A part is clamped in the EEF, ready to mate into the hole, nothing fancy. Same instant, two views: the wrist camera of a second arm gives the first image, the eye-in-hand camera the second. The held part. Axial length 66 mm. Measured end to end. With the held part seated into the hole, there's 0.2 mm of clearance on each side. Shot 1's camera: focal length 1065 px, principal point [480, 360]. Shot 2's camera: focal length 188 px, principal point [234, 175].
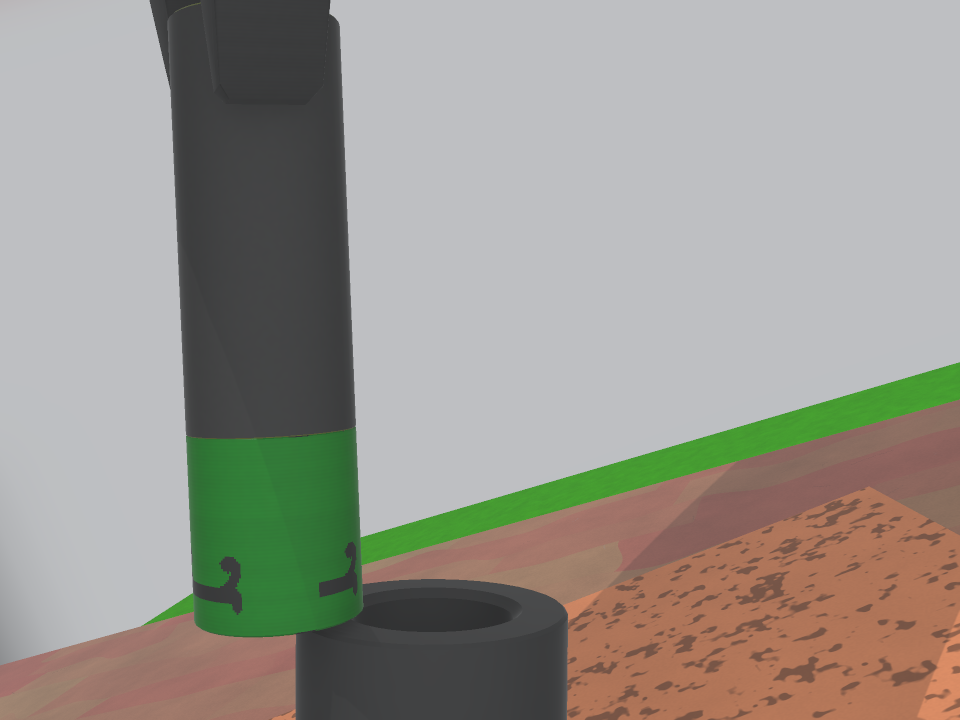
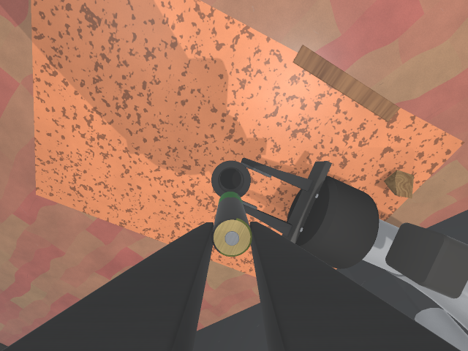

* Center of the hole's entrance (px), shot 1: [432, 607]
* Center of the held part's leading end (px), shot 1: [280, 615]
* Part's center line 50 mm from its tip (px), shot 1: [260, 160]
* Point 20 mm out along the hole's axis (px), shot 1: [434, 436]
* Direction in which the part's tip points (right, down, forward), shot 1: [0.04, 1.00, 0.03]
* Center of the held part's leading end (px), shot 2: [230, 202]
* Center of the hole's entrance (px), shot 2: [231, 180]
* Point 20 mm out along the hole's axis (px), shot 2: [231, 182]
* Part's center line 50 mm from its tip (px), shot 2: [231, 225]
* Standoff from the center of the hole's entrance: 0.5 mm
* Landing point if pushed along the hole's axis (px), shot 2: [230, 202]
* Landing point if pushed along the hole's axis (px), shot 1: [280, 620]
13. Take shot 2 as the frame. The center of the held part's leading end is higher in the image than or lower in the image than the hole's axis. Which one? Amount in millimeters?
Lower, 17.7 mm
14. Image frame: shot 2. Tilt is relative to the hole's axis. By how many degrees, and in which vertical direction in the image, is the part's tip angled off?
2.7° up
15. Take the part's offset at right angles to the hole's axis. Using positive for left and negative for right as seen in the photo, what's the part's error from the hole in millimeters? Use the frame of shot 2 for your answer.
+0.6 mm
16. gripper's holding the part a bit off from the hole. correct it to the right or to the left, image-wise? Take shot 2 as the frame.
to the right
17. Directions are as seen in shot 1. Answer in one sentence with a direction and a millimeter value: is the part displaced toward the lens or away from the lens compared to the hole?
It is displaced 4.4 mm toward the lens.
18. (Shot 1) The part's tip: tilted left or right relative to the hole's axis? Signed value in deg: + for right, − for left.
2.7
